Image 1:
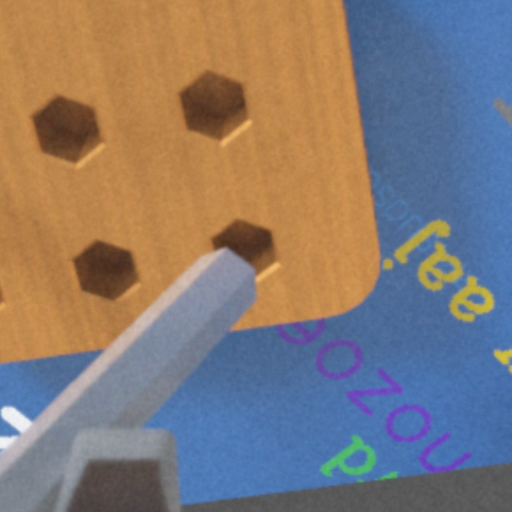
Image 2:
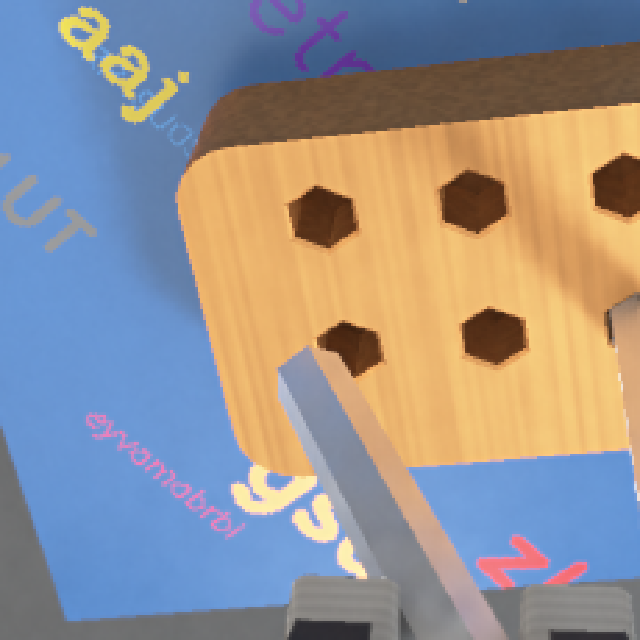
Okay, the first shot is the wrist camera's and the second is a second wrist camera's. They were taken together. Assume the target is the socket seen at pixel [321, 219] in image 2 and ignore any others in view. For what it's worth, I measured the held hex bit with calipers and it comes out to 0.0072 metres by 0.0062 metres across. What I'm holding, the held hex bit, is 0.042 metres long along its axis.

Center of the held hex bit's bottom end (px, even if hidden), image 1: [230, 276]
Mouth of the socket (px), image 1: [244, 252]
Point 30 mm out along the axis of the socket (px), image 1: [230, 395]
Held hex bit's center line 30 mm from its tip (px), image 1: [64, 450]
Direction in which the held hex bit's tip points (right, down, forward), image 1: [0.43, -0.51, 0.74]
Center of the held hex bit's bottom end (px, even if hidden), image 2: [307, 373]
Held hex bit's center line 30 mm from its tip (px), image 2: [424, 588]
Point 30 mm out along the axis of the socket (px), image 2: [283, 406]
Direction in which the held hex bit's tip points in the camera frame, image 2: [-0.38, -0.31, 0.87]
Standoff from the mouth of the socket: 18 mm
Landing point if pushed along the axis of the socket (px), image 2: [326, 269]
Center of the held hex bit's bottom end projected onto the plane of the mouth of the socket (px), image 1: [238, 202]

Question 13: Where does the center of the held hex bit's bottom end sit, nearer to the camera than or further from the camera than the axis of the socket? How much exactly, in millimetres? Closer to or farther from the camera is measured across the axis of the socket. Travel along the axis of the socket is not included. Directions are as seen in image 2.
Further, 6 mm

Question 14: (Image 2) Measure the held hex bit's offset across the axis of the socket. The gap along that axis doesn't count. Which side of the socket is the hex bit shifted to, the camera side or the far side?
The far side, 6 mm.

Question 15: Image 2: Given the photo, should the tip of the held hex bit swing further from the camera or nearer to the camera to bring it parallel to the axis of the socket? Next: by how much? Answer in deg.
Nearer, 8°

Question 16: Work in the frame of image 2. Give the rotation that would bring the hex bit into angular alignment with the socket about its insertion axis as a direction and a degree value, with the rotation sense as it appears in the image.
anticlockwise 9 deg

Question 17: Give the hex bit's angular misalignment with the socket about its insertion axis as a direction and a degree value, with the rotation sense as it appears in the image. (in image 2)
clockwise 9 deg

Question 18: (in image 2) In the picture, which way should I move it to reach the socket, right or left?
left

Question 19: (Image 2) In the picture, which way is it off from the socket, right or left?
right
